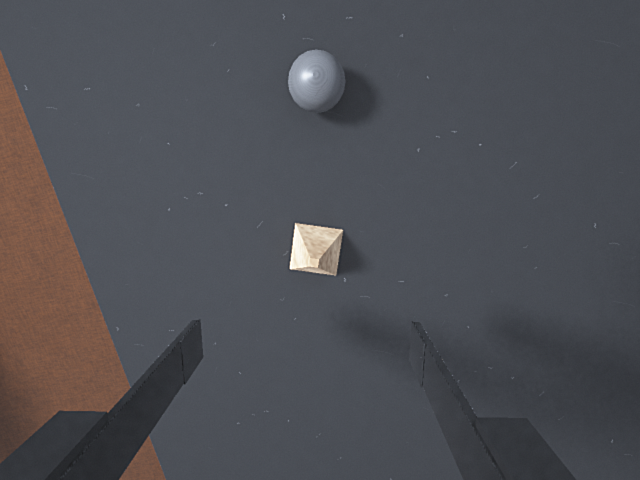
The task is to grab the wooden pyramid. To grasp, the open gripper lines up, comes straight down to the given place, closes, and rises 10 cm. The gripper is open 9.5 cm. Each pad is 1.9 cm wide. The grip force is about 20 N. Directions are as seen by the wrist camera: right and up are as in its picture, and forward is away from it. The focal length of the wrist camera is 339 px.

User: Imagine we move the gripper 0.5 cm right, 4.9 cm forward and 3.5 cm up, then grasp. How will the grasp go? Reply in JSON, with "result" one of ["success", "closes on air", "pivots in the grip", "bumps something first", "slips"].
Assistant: {"result": "success"}

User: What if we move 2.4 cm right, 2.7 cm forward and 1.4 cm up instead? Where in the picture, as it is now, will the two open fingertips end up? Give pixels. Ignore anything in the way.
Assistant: (263, 298) and (442, 299)

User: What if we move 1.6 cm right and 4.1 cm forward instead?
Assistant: (253, 317) and (418, 319)

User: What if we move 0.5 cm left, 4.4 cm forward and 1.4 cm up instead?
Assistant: (220, 292) and (382, 294)

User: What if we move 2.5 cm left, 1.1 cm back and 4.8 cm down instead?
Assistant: (134, 459) and (357, 463)

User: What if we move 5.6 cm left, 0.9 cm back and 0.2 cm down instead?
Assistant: (64, 350) and (283, 352)

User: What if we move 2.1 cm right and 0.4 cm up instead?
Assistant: (248, 330) and (457, 332)

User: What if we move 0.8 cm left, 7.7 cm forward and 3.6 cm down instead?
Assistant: (229, 358) and (368, 360)
